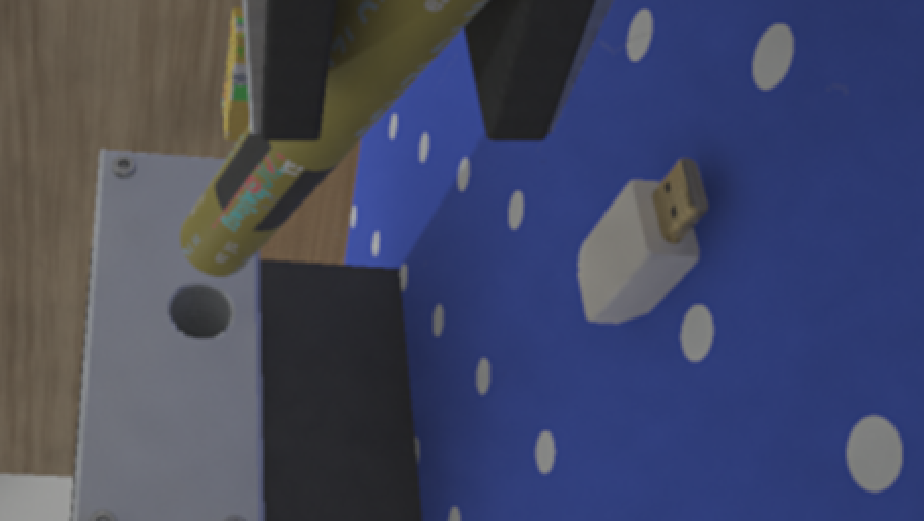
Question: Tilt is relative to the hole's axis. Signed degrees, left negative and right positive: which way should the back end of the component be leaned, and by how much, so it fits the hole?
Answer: -13°

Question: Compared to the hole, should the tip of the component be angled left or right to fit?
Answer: Right.

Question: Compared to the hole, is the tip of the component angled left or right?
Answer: Left.

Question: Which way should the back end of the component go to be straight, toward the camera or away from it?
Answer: Away from the camera, by 10°.

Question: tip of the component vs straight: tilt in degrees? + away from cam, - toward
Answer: +10°

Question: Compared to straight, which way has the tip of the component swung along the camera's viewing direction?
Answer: Away from the camera

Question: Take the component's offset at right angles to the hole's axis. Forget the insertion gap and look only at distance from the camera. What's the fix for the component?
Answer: Move it away from the camera.

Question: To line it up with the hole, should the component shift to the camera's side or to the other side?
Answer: the other side
